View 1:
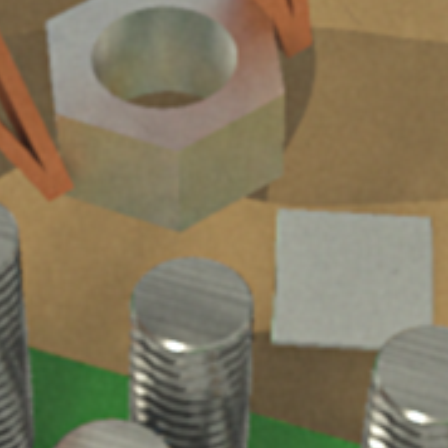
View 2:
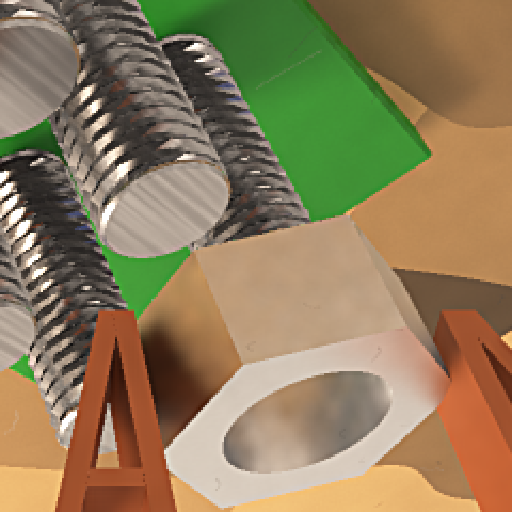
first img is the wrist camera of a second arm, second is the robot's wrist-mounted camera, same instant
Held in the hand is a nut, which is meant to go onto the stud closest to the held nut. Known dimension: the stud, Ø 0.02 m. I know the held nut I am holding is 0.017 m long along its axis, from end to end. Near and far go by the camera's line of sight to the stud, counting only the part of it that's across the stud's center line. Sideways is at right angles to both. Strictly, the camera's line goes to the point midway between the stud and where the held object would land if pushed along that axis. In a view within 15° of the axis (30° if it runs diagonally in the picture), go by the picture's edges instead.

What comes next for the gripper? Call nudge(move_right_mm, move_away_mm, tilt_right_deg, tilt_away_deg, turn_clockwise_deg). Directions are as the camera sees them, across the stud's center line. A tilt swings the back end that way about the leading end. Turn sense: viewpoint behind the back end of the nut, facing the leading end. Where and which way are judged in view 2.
nudge(-4.9, 8.5, 2, 1, 0)
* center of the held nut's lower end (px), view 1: [167, 140]
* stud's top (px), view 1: [192, 300]
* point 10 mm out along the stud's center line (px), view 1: [193, 257]
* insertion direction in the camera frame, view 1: [-0.03, 0.60, 0.80]
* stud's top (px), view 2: [166, 214]
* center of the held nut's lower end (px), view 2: [257, 312]
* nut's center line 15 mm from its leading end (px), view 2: [301, 410]
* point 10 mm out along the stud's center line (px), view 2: [192, 268]
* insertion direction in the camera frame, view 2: [-0.24, -0.78, 0.57]
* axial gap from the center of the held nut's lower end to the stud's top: 26 mm
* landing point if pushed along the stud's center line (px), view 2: [183, 164]
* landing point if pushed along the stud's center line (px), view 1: [165, 257]

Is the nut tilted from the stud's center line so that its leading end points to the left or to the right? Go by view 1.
right
